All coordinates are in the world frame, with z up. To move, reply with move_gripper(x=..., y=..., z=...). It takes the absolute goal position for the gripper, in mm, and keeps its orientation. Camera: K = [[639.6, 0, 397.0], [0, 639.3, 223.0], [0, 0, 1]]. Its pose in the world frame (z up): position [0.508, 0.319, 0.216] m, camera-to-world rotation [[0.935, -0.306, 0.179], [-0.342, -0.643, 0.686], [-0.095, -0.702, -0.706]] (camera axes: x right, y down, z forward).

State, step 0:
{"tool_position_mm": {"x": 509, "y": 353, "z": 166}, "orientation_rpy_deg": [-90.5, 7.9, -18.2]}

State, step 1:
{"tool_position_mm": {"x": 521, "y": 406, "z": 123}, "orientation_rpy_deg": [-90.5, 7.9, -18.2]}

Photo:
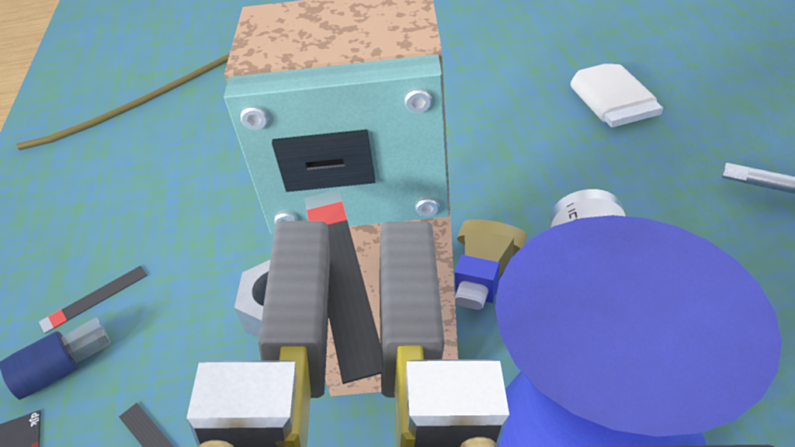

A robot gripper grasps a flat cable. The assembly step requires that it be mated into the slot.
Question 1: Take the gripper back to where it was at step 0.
move_gripper(x=509, y=353, z=166)
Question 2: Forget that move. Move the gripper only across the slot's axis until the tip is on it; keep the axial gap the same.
move_gripper(x=521, y=406, z=123)
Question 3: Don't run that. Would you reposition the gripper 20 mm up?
move_gripper(x=521, y=406, z=143)
